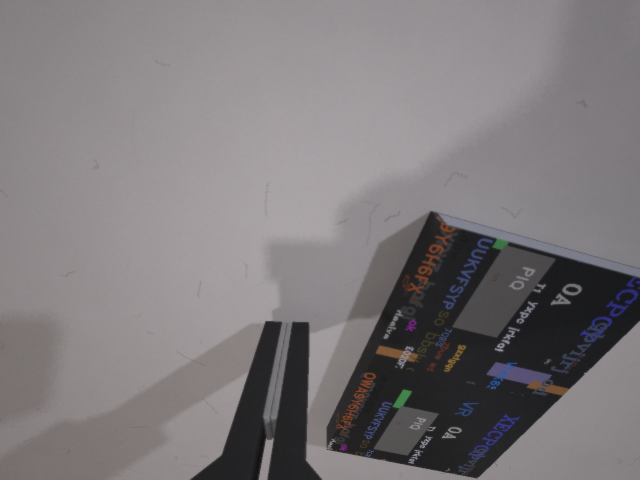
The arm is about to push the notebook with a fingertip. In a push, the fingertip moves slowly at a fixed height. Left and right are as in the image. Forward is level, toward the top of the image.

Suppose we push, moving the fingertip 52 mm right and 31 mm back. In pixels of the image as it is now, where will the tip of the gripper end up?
(404, 386)

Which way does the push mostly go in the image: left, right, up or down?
right

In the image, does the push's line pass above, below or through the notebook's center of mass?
Below it

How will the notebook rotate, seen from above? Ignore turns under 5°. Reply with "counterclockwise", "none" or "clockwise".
counterclockwise
